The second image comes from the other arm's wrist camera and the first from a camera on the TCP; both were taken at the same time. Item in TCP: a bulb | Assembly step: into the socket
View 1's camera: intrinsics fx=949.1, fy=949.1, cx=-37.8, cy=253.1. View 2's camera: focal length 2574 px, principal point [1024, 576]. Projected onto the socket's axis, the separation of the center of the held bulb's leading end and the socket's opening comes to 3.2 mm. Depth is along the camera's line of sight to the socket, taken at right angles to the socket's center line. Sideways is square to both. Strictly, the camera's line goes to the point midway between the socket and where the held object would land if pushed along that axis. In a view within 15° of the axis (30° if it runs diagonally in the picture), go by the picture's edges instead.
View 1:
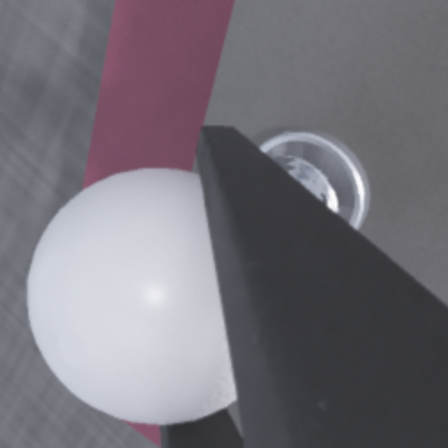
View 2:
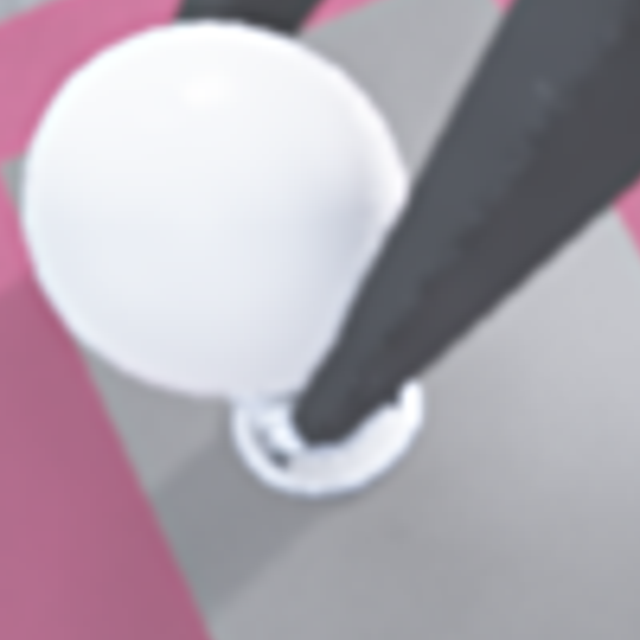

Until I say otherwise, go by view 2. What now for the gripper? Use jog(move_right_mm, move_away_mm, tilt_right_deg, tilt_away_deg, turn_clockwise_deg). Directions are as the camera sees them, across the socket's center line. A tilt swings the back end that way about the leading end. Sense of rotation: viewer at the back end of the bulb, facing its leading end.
jog(-0.2, 0.4, 0, 0, 0)
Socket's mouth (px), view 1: [301, 192]
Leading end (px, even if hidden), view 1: [292, 202]
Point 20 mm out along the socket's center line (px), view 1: [236, 236]
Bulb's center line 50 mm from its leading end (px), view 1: [101, 331]
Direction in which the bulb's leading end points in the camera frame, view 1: [0.71, -0.38, 0.59]
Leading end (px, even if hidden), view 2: [320, 395]
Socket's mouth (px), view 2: [324, 407]
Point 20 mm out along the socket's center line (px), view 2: [275, 319]
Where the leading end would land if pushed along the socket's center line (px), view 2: [328, 409]
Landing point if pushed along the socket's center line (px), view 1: [302, 195]

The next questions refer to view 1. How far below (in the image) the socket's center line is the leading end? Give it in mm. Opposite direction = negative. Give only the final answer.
0.4
